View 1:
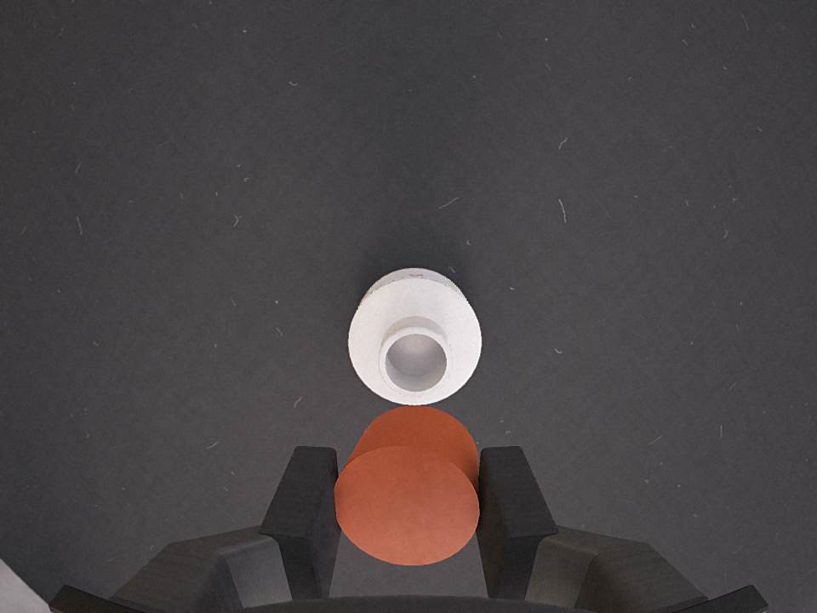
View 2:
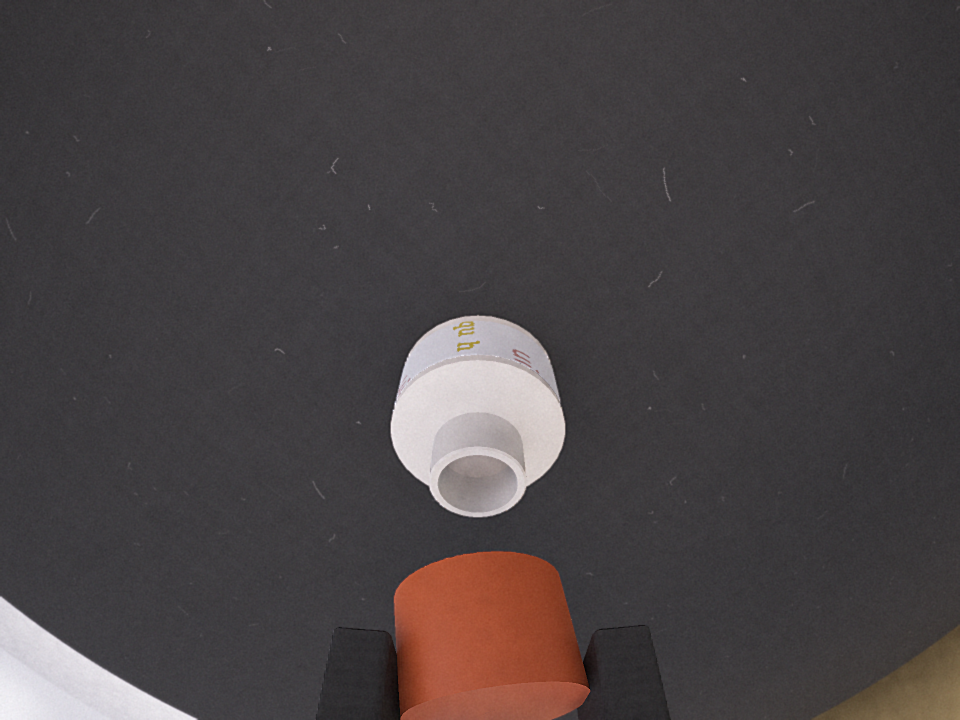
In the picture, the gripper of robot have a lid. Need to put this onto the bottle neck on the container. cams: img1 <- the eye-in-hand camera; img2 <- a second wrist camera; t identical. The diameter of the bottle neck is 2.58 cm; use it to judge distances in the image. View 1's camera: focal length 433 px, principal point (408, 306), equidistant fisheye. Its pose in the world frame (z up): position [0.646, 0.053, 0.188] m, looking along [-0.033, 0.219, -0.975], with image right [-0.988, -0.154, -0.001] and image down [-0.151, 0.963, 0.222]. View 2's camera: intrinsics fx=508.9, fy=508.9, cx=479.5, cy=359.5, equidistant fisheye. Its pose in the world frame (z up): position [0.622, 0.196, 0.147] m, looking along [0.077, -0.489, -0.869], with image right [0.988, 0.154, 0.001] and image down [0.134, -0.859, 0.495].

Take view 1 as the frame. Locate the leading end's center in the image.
(417, 460)
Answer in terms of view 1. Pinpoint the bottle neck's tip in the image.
(415, 363)
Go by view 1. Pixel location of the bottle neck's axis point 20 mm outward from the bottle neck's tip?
(416, 386)
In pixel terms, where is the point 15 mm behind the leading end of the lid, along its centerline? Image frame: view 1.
(409, 490)
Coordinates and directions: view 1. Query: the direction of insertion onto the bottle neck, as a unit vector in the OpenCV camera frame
[0.00, -0.22, 0.98]
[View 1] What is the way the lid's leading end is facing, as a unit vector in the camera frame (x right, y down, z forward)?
[0.13, -0.13, 0.98]
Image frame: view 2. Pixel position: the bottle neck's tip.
(477, 485)
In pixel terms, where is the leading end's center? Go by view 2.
(478, 595)
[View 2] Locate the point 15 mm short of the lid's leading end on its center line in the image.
(489, 667)
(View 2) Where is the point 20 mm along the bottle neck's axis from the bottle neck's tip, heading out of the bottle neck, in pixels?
(477, 543)
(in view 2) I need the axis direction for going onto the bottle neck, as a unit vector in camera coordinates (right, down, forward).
[0.00, -0.49, 0.87]
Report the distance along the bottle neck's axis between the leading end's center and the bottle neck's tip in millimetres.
43 mm
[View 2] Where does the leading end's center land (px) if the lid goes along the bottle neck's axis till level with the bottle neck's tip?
(478, 452)
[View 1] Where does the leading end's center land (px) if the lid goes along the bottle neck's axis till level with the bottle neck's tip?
(415, 394)
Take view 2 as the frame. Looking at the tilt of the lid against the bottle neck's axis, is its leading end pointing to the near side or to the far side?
near side
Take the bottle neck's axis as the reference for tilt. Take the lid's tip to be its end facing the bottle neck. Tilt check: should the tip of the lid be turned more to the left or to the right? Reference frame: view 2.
right
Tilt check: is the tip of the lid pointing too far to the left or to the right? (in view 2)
left
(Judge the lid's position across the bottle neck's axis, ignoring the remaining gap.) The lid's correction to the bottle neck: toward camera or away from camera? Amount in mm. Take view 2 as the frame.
Away from camera, 11 mm.
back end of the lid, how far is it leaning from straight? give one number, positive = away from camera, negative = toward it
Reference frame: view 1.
-6°
